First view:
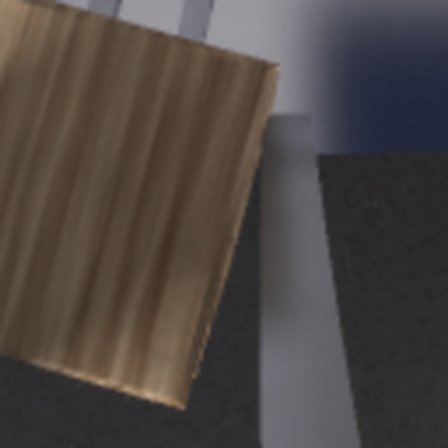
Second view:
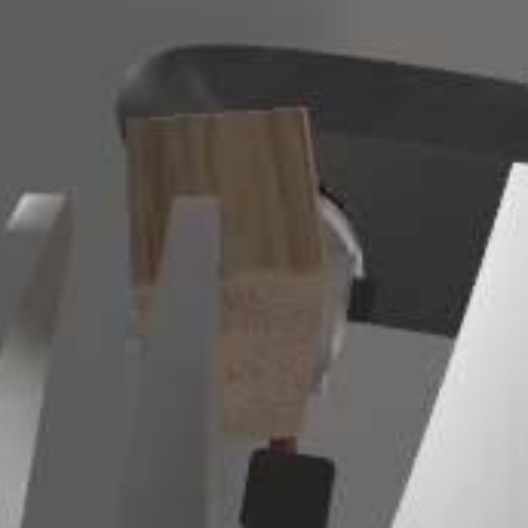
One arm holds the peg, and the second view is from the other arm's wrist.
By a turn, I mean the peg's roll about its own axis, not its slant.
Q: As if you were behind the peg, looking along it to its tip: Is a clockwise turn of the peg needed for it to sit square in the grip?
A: no
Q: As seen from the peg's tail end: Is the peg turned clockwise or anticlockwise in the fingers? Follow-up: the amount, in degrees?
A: clockwise, 16 degrees
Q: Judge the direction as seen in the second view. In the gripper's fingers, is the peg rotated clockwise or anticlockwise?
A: anticlockwise
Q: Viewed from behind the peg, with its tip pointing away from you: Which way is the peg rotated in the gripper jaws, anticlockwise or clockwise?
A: clockwise
